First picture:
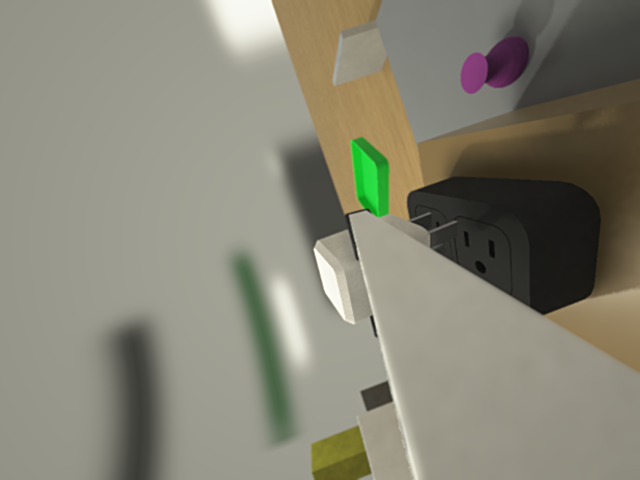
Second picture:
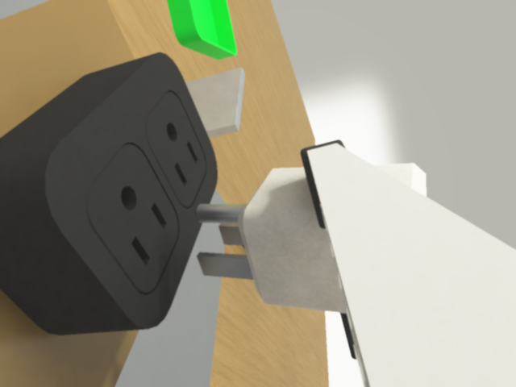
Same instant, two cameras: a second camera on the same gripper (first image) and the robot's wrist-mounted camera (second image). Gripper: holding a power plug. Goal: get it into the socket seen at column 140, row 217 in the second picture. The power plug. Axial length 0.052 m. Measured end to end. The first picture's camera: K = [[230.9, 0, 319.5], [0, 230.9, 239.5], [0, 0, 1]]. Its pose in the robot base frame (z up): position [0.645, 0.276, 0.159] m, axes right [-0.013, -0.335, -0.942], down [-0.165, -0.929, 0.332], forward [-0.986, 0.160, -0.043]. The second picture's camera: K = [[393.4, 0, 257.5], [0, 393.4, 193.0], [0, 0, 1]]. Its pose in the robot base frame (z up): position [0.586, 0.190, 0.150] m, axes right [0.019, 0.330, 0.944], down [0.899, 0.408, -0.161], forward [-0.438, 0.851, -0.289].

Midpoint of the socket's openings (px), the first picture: (479,255)
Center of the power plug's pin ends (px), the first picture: (442,234)
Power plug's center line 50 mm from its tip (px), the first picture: (334,280)
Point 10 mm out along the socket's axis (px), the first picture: (457,263)
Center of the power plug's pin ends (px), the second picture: (206,232)
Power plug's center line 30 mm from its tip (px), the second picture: (319,236)
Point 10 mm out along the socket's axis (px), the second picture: (177,210)
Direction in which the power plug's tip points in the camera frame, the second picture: [-0.91, 0.01, 0.40]
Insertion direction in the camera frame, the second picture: [-0.94, 0.16, 0.29]
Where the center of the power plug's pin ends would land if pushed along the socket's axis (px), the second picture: (168,237)
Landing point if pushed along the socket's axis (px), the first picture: (467,226)

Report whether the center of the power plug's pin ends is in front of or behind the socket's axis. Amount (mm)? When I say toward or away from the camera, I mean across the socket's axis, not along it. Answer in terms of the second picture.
Behind, 11 mm

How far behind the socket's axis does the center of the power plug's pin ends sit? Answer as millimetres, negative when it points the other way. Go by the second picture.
11

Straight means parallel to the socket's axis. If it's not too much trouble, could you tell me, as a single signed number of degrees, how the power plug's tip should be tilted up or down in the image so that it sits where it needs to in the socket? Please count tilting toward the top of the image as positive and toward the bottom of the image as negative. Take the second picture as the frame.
-9°

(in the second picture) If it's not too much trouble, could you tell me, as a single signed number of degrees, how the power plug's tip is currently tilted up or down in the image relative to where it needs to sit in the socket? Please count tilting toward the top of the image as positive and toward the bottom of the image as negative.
+9°

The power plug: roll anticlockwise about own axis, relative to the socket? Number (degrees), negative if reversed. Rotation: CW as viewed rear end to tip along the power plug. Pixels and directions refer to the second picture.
-7

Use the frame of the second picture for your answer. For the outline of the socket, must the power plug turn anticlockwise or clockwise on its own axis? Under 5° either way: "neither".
Anticlockwise

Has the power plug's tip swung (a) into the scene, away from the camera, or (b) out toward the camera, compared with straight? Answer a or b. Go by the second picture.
a

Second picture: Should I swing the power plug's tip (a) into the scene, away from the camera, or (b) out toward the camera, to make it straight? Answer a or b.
b

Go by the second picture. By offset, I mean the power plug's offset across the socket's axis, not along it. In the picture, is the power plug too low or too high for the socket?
It's too low in the picture.

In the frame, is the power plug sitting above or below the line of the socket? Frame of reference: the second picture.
Below

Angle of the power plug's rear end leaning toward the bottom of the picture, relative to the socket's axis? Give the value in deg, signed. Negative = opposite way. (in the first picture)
3

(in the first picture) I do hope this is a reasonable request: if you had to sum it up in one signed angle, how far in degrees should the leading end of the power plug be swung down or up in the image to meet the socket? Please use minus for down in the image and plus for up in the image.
-3°
